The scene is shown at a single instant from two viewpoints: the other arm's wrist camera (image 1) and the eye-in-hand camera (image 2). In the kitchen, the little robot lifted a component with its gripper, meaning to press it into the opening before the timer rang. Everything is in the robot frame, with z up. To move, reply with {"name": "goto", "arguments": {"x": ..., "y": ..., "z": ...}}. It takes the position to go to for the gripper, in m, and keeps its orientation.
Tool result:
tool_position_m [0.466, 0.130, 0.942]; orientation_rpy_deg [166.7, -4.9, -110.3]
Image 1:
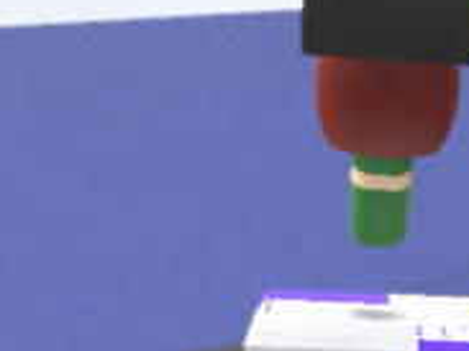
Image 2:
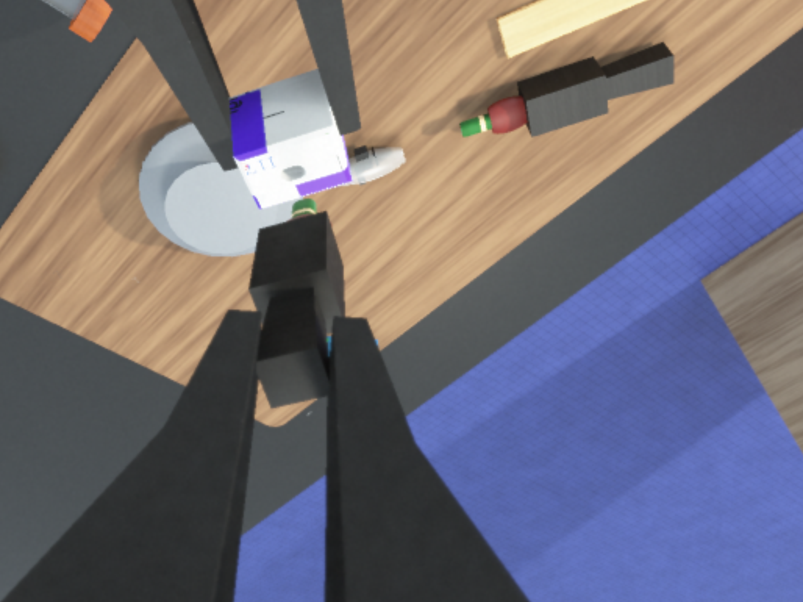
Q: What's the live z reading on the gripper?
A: 0.942
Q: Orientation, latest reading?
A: [166.7, -4.9, -110.3]
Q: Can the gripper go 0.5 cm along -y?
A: {"name": "goto", "arguments": {"x": 0.466, "y": 0.125, "z": 0.942}}
